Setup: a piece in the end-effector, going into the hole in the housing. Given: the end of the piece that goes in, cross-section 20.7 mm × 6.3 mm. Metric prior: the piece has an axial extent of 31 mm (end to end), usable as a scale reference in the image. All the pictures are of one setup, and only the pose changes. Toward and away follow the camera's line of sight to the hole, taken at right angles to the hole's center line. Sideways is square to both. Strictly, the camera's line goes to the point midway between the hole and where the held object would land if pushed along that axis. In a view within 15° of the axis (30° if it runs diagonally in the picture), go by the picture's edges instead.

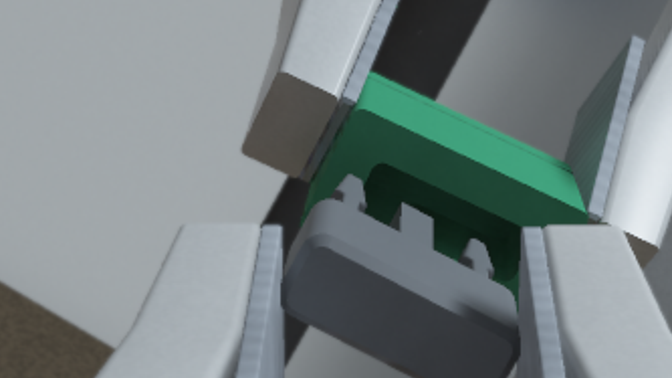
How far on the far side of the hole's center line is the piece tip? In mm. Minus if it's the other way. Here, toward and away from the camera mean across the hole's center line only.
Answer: -0.5
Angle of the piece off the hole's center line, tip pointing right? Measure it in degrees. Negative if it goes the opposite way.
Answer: 0
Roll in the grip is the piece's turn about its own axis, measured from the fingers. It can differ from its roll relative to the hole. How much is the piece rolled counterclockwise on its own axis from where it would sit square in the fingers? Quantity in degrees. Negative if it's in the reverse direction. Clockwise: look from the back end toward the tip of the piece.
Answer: -28
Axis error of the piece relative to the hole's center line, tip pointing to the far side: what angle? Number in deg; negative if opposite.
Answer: 0
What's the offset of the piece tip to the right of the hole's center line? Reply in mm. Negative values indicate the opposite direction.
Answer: -4.7
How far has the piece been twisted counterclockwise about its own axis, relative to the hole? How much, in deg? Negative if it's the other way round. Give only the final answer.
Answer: -3

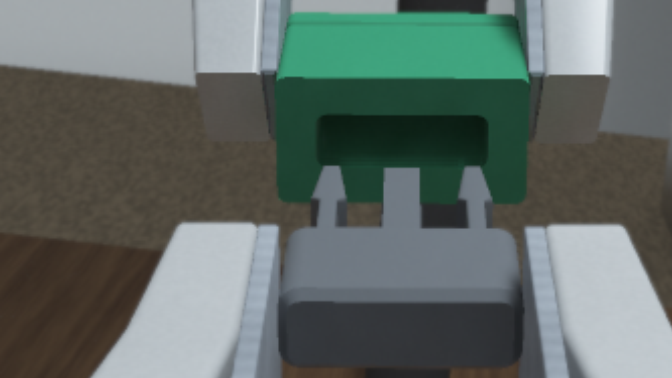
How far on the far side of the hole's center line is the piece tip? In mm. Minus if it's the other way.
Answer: 0.0
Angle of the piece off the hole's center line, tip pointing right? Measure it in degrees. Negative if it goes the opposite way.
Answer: 0
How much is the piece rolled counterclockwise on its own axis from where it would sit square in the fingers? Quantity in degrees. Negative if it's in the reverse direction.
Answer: 0
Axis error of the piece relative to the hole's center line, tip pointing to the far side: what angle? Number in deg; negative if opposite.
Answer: 0
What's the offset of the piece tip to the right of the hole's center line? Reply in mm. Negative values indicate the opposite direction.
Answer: 0.0
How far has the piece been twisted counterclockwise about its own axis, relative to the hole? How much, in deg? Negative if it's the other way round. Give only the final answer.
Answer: 0

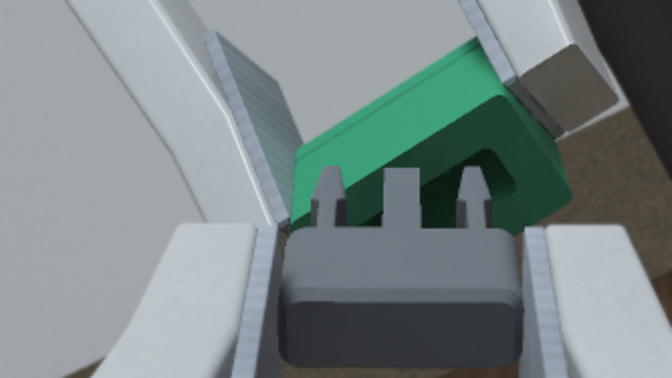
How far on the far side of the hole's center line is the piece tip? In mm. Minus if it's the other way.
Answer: -6.9
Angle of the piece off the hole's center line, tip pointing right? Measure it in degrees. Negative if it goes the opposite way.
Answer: 2
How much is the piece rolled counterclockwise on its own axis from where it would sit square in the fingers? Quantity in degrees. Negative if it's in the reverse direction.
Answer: 0
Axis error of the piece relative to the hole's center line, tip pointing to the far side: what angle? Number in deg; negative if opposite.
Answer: -2
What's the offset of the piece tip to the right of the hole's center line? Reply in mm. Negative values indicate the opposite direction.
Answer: -3.3
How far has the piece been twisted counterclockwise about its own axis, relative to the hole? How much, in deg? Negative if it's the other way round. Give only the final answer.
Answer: -34

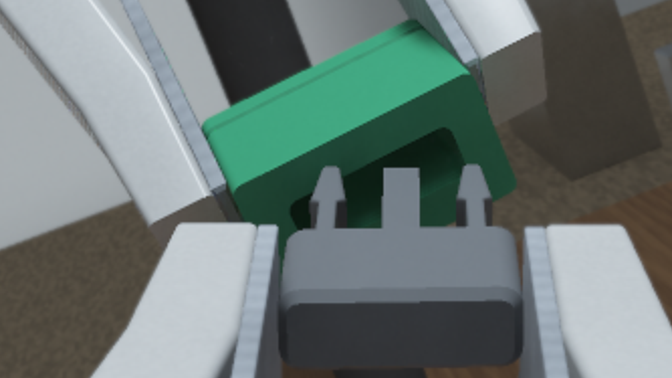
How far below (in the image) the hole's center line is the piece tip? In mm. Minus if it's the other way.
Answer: -1.0
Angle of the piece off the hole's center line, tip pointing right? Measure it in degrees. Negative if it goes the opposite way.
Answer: 16
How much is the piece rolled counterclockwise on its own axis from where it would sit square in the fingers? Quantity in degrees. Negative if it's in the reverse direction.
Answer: 1
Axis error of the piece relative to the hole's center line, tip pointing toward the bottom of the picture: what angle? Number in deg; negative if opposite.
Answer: -3
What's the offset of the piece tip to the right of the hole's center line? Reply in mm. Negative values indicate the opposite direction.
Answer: 1.9
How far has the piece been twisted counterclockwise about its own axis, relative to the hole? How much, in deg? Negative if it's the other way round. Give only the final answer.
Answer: -21

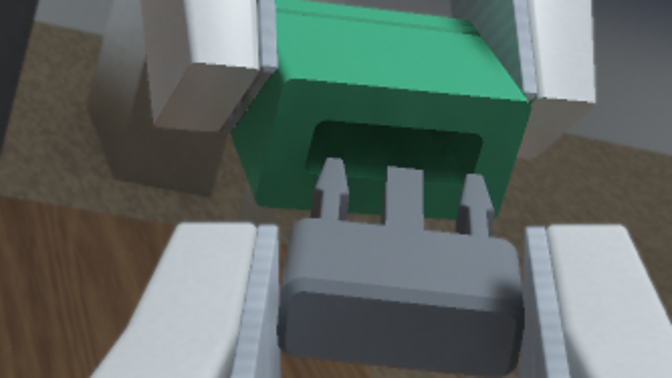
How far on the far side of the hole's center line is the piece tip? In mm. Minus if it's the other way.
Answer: 1.7
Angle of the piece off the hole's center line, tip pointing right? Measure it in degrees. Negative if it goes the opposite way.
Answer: 12
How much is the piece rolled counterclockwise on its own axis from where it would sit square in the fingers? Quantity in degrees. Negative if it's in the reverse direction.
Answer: -7
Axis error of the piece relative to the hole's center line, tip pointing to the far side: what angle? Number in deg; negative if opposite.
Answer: 12
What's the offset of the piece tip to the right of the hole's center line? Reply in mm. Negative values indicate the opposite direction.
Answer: -1.4
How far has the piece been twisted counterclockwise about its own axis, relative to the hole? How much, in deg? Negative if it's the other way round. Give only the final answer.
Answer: 7

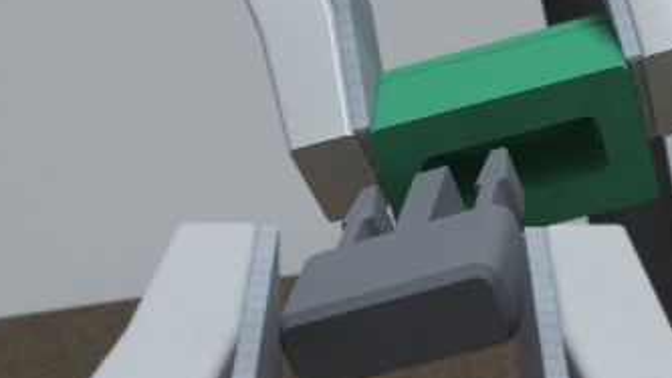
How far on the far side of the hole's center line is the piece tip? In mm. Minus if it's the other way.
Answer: 1.8
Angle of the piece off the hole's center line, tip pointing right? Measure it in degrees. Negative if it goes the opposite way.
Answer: 9
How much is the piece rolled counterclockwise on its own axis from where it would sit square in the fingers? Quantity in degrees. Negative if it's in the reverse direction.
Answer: 23
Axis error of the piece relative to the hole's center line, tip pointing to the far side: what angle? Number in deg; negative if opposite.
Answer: -5
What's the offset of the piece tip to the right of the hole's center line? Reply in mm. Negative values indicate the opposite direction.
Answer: -8.8
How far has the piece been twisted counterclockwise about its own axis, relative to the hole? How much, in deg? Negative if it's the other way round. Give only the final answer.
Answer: 6
